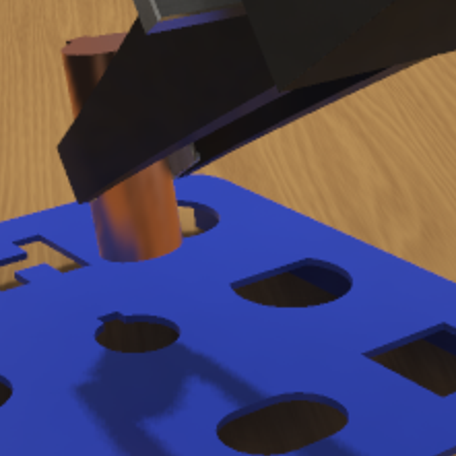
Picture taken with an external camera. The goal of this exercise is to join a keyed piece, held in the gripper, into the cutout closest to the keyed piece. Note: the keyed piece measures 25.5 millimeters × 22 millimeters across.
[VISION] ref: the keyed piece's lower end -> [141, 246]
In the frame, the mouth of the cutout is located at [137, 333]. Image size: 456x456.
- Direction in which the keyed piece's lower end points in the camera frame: [0.14, 0.92, 0.35]
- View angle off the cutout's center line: 64°
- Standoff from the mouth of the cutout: 27 mm
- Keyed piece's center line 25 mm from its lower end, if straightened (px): [137, 155]
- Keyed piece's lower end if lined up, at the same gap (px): [133, 241]
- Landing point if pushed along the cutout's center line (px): [145, 339]
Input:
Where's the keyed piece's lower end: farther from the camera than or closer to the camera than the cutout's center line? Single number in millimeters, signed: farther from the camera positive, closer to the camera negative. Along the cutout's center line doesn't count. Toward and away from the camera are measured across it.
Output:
-4
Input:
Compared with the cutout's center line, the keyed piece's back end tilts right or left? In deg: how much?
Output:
7° left
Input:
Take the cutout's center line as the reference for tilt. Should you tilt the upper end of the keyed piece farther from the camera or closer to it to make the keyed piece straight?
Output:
closer
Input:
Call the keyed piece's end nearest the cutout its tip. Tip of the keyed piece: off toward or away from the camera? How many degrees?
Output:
Toward, 4°
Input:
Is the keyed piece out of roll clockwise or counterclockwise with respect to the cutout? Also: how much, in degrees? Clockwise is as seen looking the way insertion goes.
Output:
1° clockwise
